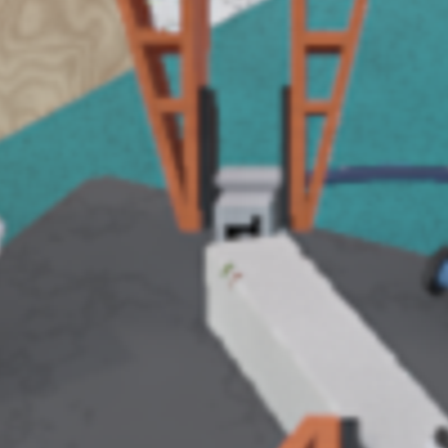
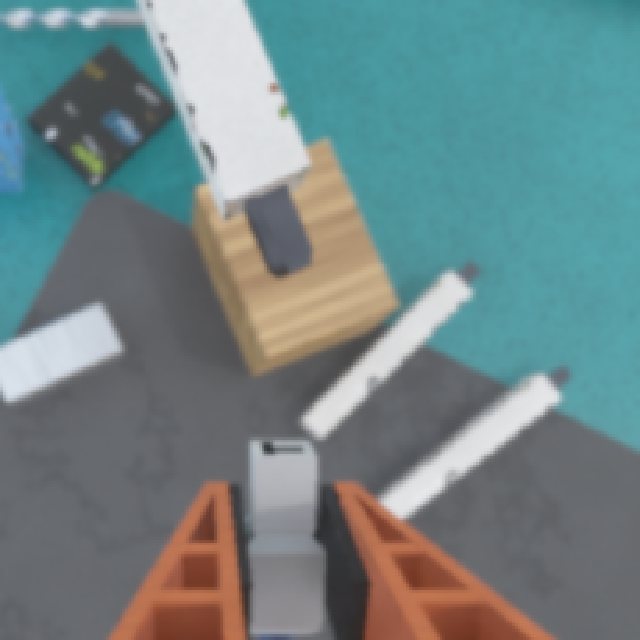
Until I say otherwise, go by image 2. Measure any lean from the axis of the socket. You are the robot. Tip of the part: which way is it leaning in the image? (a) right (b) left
a

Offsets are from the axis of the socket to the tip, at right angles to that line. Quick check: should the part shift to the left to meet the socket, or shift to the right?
It should shift to the left.

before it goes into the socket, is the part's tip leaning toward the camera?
yes

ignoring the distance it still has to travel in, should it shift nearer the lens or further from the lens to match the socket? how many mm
further from the lens, 3 mm

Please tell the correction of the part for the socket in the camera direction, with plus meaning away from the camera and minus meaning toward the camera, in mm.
+3 mm

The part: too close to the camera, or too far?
Too close
